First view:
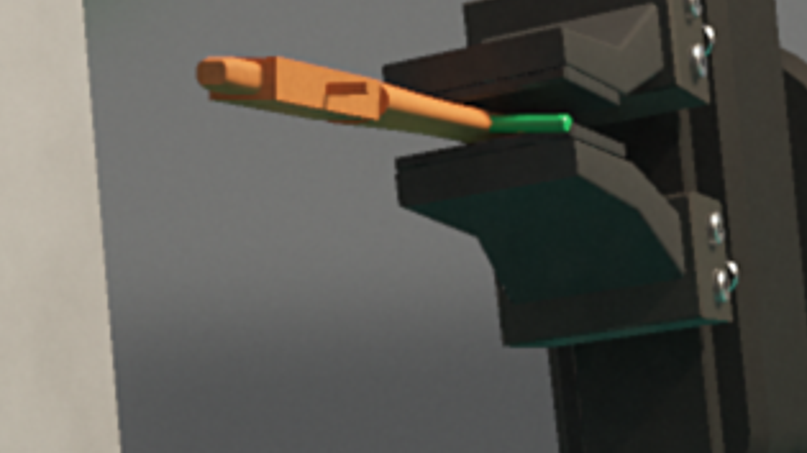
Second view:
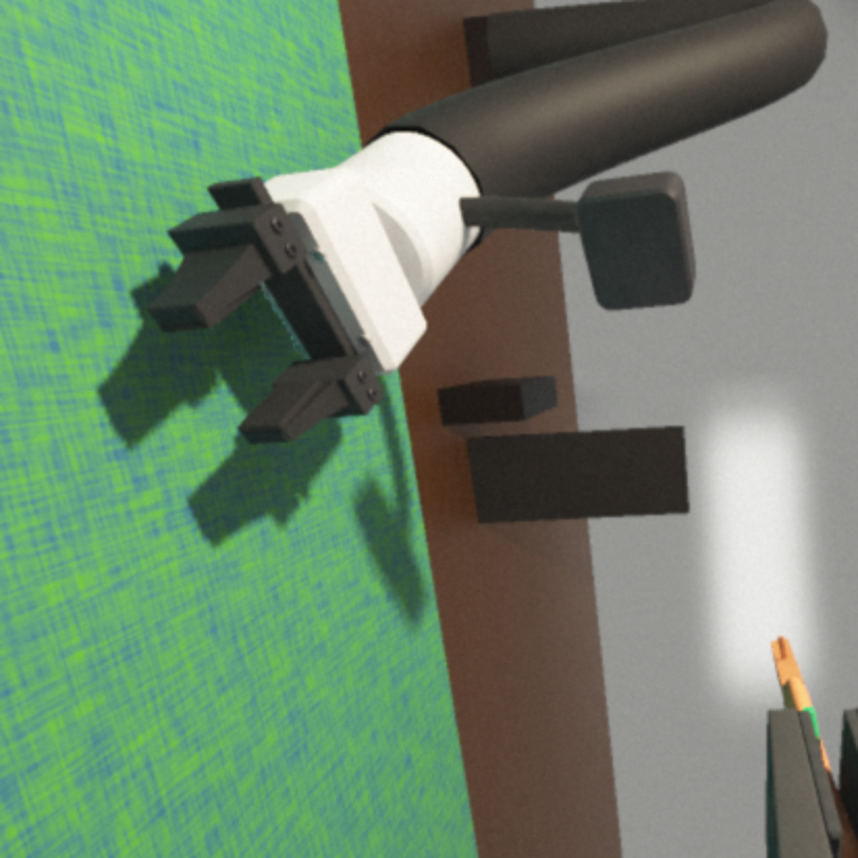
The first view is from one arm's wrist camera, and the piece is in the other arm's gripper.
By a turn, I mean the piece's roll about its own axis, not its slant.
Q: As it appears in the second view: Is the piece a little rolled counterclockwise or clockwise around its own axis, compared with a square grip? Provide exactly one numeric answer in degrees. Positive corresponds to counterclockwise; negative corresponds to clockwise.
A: 11
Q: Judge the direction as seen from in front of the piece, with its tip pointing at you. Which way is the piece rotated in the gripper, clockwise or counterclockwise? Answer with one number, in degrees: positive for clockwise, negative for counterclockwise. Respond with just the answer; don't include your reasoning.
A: 11
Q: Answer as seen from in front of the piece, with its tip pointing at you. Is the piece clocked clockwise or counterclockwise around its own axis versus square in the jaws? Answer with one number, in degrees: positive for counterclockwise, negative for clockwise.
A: -11
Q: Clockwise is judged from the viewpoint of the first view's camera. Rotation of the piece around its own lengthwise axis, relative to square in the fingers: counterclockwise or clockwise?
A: Clockwise
